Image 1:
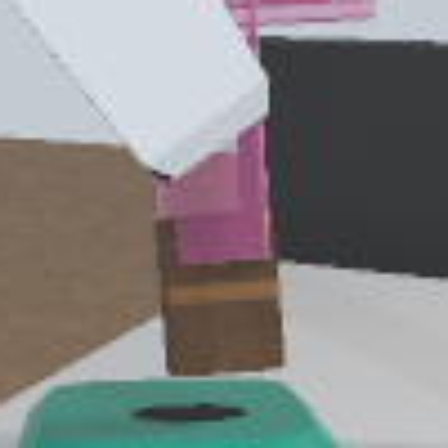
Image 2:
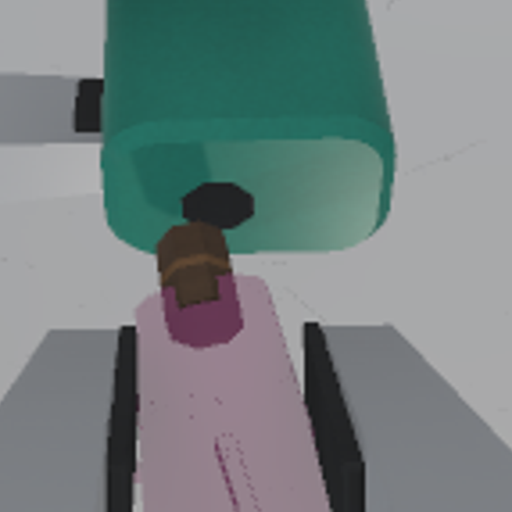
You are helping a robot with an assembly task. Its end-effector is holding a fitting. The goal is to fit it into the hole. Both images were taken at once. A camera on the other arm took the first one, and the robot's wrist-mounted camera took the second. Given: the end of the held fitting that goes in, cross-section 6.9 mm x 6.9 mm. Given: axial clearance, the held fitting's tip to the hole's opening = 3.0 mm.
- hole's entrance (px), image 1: x=188, y=413
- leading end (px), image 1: x=226, y=372
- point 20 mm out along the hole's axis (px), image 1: x=180, y=100
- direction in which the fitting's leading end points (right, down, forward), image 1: [0.08, 1.00, -0.04]
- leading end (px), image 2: x=191, y=245
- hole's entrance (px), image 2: x=217, y=206
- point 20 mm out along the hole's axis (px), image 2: x=227, y=381
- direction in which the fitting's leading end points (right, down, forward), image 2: [-0.09, -0.61, 0.79]
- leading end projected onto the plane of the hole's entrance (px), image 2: x=190, y=222
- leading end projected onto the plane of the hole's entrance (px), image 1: x=227, y=419

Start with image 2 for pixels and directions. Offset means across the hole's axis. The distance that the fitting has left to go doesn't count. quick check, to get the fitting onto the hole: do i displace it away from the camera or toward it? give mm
toward the camera, 2.2 mm

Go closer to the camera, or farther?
Closer.

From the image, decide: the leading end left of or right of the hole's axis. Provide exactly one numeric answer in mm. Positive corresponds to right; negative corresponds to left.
-2.8

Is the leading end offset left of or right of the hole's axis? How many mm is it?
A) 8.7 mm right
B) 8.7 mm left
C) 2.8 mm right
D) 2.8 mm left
D

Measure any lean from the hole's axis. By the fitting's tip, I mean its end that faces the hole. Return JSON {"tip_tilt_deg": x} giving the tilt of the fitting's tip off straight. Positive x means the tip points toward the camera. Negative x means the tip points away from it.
{"tip_tilt_deg": -3.1}

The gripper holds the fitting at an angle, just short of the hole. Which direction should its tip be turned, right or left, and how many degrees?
Right, 6.0 degrees
